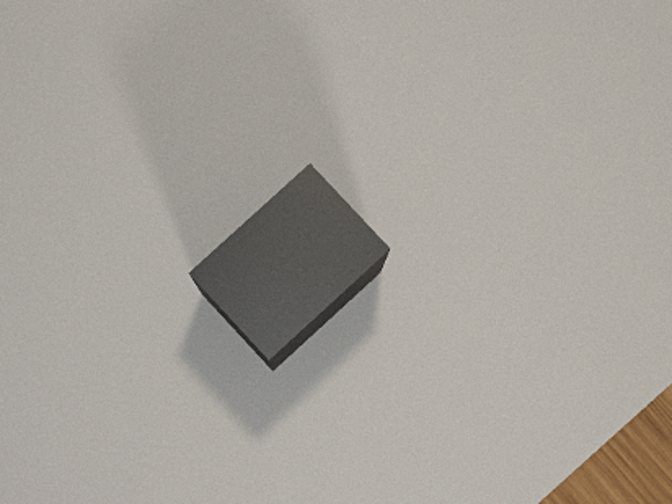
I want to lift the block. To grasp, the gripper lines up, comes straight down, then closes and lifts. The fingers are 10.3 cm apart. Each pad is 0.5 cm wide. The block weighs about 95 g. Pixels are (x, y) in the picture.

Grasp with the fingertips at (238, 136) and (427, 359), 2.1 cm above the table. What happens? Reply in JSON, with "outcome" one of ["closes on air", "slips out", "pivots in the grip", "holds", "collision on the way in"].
{"outcome": "holds"}
